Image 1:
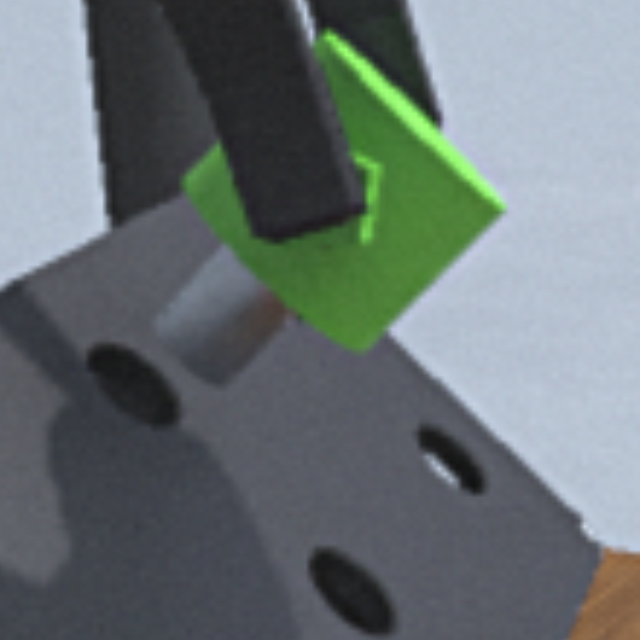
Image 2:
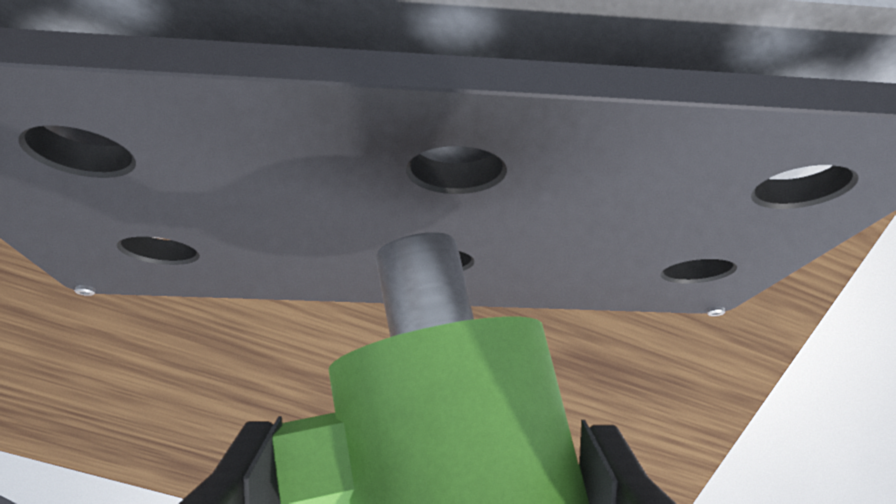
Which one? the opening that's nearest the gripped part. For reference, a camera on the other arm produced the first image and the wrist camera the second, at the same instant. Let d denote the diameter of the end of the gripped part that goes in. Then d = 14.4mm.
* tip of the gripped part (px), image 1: [189, 354]
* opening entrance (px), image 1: [135, 384]
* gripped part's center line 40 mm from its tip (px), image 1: [381, 155]
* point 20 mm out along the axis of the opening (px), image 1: [213, 292]
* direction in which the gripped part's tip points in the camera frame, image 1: [-0.71, 0.68, 0.20]
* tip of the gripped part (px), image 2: [415, 248]
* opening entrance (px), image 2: [456, 171]
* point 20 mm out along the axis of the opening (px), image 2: [456, 278]
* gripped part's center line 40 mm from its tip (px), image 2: [464, 483]
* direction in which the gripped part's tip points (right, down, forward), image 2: [-0.21, -0.93, 0.32]
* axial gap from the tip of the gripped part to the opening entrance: 13 mm
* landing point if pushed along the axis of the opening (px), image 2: [417, 180]
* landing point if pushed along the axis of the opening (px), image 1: [136, 415]
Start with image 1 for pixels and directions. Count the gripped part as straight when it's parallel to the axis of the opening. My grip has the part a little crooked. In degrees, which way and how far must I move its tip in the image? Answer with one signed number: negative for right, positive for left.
-3°
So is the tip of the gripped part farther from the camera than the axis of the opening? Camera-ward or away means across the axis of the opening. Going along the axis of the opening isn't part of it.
no
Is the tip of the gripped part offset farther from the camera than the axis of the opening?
no
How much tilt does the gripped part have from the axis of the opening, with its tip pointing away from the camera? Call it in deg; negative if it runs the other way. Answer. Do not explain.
-12
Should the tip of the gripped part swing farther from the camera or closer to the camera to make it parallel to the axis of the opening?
farther
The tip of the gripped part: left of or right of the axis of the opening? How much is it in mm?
right, 3 mm
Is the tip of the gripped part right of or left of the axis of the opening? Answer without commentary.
right
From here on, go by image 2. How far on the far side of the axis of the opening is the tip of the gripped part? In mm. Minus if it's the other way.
3
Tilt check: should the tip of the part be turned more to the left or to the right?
right
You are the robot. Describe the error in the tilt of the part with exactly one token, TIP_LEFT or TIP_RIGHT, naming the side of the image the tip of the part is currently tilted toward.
TIP_LEFT
